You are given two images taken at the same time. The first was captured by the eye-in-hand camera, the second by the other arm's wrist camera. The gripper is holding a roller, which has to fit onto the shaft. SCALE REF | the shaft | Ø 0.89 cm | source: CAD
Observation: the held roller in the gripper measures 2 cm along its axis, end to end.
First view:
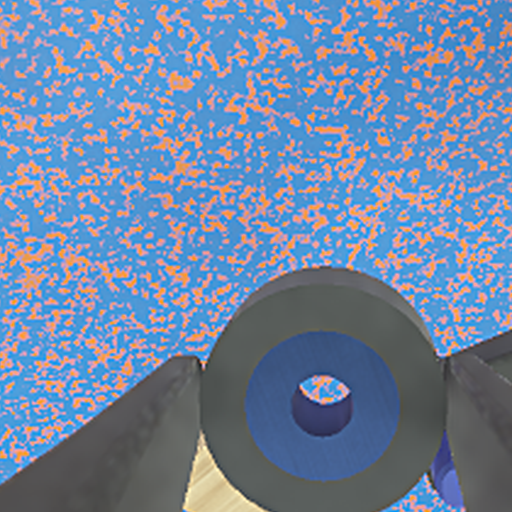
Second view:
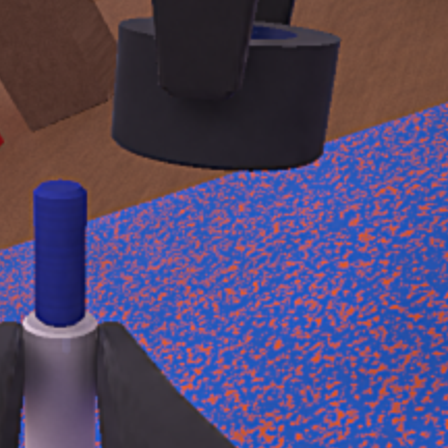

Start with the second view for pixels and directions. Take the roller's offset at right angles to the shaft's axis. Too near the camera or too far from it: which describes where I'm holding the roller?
Too far from it.
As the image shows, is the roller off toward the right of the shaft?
Yes
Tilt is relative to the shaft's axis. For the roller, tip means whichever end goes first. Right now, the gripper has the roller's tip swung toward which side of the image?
Left
